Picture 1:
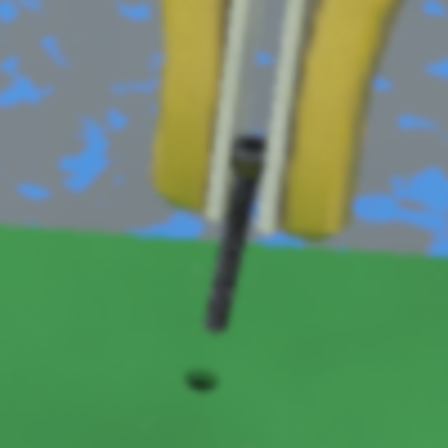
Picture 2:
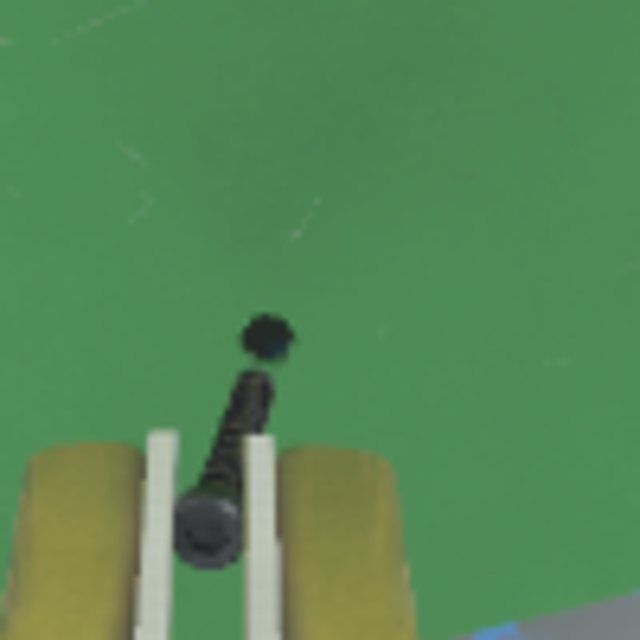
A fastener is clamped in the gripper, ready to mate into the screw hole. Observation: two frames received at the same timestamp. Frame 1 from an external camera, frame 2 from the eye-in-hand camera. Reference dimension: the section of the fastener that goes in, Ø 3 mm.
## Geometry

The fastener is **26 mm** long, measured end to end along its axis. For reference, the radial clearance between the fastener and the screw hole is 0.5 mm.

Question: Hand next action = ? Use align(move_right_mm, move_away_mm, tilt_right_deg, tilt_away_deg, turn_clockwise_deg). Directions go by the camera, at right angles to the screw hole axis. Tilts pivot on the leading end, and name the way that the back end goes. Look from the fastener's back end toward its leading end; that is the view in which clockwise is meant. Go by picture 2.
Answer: align(1.0, -0.6, 7, 2, 0)
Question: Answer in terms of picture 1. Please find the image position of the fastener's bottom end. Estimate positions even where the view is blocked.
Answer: (215, 325)
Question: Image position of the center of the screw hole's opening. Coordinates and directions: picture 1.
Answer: (201, 379)
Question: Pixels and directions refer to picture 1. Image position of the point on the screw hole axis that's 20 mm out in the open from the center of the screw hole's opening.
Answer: (211, 238)
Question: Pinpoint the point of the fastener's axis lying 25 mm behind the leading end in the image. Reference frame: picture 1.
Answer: (251, 153)
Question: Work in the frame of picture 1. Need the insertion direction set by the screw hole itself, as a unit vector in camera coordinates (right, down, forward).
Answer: [0.02, 0.73, 0.69]
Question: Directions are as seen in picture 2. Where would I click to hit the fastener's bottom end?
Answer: (255, 387)
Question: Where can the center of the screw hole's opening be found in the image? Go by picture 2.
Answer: (267, 341)
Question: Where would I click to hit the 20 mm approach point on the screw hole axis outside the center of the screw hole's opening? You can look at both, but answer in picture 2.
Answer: (272, 447)
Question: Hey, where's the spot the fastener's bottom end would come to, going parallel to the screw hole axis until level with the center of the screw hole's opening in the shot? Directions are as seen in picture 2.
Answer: (254, 349)
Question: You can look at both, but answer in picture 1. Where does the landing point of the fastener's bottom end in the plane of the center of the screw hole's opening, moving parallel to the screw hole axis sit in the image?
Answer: (211, 378)
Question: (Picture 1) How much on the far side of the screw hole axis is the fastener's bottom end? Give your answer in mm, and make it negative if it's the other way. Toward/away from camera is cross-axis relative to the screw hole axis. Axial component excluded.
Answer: 0.3
